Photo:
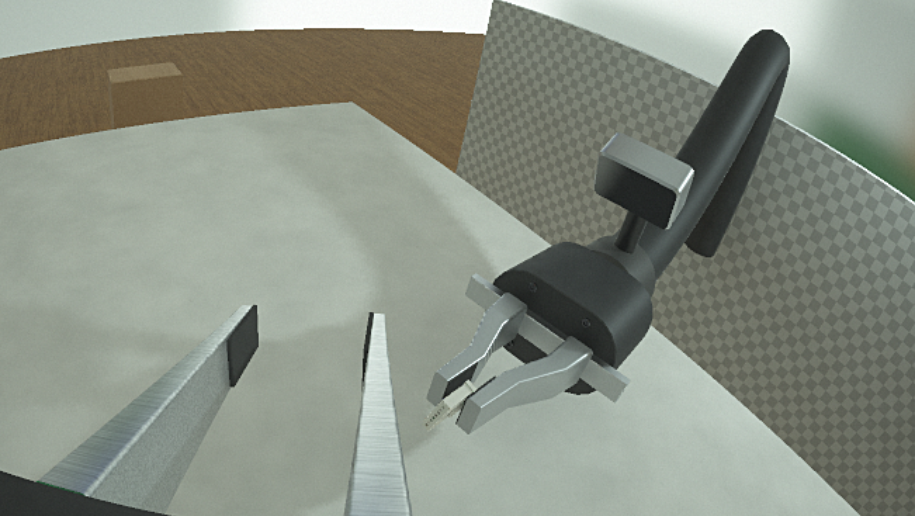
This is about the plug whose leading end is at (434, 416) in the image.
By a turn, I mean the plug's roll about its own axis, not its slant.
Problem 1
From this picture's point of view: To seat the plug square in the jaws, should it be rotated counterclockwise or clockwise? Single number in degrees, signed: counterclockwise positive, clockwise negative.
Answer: 15
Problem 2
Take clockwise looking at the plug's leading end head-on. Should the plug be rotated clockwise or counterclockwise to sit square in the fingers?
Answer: counterclockwise
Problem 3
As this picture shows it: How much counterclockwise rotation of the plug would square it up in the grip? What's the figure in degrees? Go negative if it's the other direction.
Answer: 15
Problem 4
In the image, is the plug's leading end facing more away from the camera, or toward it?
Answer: toward
